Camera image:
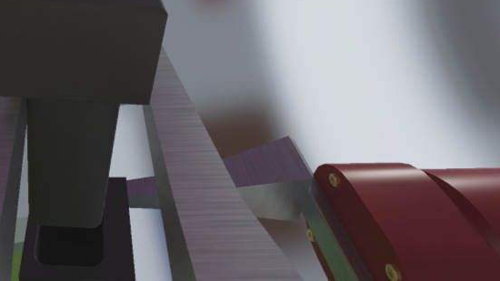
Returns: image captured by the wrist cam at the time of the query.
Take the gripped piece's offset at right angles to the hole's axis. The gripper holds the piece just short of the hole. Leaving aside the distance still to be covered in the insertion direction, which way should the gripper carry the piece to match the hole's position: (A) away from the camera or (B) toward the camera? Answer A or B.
A
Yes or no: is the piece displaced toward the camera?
Yes
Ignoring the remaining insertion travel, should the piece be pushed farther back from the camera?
Yes.
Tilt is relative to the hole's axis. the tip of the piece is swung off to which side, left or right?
left
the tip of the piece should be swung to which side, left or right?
right
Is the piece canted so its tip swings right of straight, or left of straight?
Left
